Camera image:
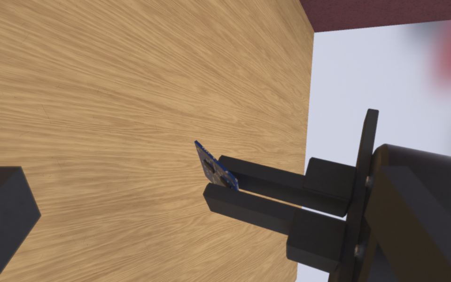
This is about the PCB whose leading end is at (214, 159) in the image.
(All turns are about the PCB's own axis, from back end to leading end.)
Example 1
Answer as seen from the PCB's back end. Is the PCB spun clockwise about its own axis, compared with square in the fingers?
No

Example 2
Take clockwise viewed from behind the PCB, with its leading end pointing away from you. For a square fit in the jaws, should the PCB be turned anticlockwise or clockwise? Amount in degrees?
28° clockwise

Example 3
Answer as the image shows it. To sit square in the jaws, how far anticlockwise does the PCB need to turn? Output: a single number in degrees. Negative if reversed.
28
